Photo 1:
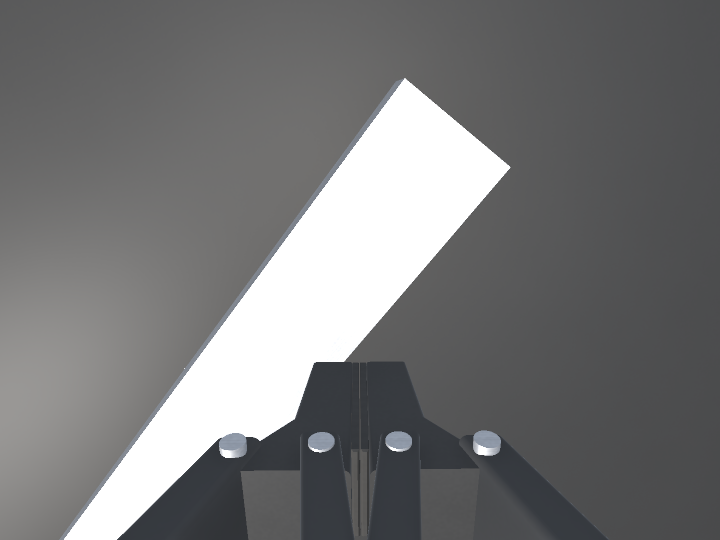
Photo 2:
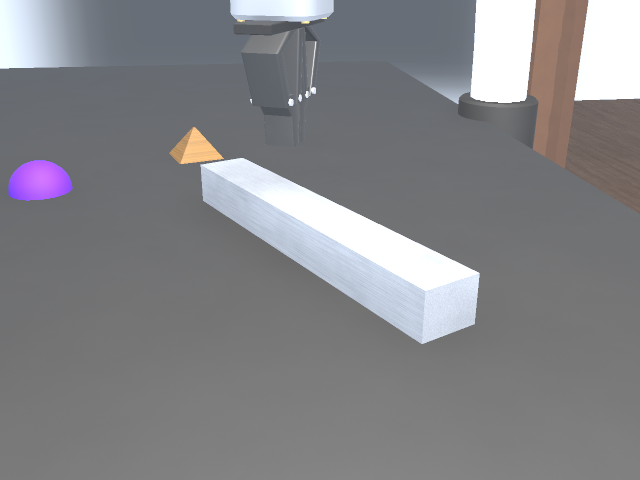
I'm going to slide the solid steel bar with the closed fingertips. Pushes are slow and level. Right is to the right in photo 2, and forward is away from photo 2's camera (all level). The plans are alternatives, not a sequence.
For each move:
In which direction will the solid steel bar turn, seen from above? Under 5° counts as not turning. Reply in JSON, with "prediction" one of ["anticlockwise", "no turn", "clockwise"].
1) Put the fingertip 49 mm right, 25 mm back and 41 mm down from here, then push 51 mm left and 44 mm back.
{"prediction": "anticlockwise"}
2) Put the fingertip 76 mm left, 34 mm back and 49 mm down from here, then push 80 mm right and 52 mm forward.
{"prediction": "clockwise"}
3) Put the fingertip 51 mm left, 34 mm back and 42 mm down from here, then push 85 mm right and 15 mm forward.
{"prediction": "clockwise"}
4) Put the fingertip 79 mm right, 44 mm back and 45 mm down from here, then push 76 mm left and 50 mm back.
{"prediction": "clockwise"}
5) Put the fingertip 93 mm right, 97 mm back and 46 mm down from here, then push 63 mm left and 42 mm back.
{"prediction": "clockwise"}
